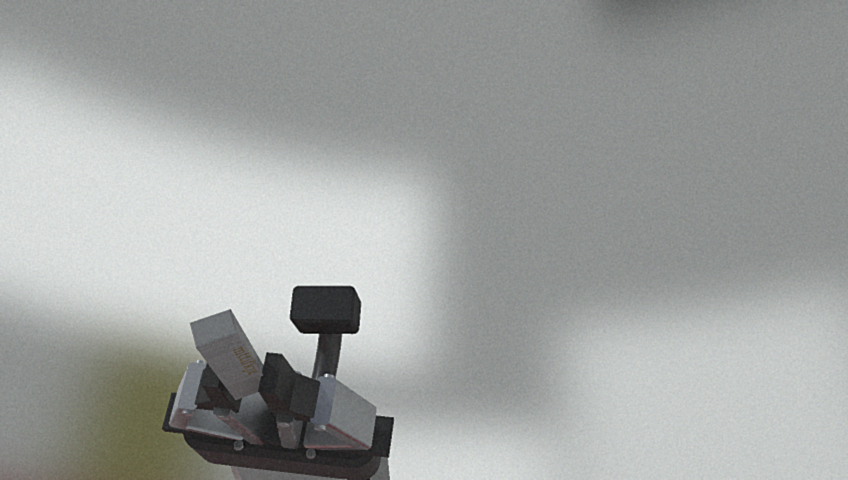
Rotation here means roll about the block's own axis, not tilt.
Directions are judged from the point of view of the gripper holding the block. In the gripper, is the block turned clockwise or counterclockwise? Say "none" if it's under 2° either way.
Clockwise
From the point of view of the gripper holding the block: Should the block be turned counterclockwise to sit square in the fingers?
Yes
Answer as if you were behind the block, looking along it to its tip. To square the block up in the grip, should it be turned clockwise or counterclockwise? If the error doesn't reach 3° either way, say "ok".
Counterclockwise
